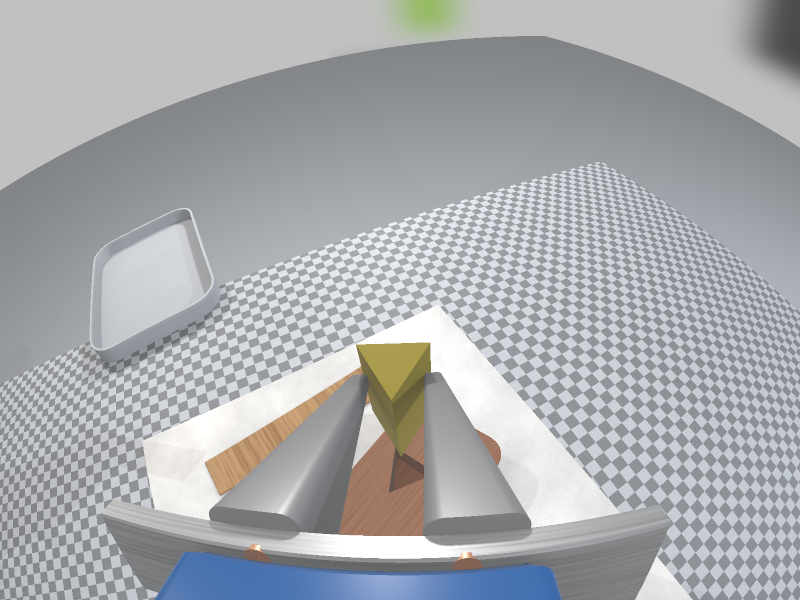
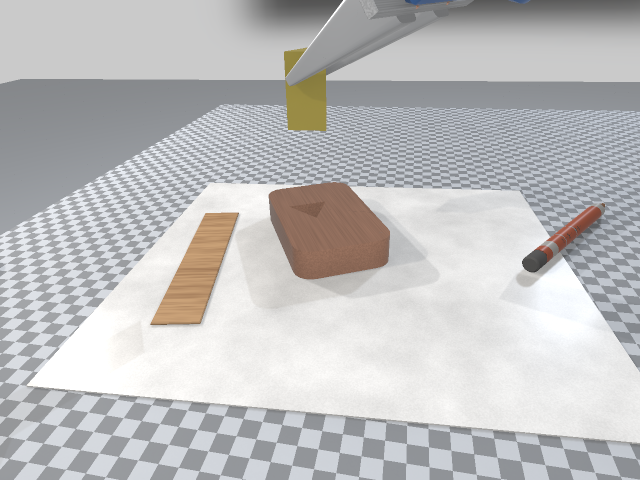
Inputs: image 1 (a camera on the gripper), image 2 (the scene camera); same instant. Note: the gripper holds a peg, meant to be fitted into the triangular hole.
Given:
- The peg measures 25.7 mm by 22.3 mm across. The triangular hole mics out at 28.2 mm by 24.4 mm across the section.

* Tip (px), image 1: (401, 425)
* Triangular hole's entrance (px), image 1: (406, 470)
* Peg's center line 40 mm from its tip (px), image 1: (394, 374)
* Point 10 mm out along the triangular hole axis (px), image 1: (405, 464)
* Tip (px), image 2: (308, 127)
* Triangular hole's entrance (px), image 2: (310, 208)
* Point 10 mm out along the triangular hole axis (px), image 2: (310, 195)
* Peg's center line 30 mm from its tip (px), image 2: (307, 80)
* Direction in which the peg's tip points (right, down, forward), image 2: [0.02, 0.87, 0.49]
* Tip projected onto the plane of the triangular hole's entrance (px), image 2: (311, 208)
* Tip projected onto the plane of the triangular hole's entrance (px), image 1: (408, 471)
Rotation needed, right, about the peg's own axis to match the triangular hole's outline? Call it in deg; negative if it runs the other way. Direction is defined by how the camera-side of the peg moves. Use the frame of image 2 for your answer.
-36
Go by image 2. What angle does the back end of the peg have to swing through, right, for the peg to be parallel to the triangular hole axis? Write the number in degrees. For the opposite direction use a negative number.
0
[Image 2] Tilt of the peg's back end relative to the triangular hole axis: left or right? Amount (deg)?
0 degrees
